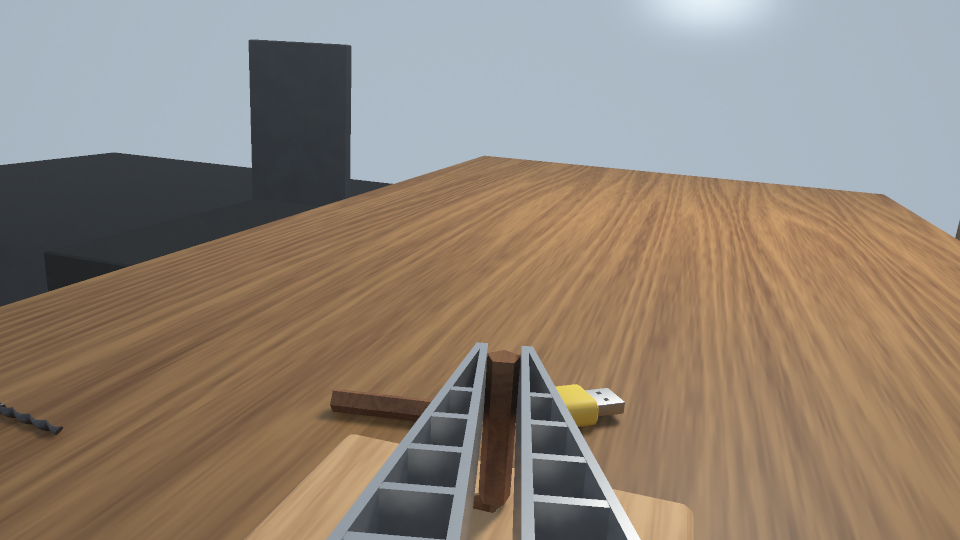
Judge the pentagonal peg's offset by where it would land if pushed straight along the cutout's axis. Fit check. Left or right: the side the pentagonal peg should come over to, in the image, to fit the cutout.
Left
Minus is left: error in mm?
1.8 mm
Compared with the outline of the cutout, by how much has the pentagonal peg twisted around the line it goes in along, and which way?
Anticlockwise, 13.0°.
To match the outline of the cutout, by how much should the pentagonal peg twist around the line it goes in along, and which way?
Clockwise, 13.0°.
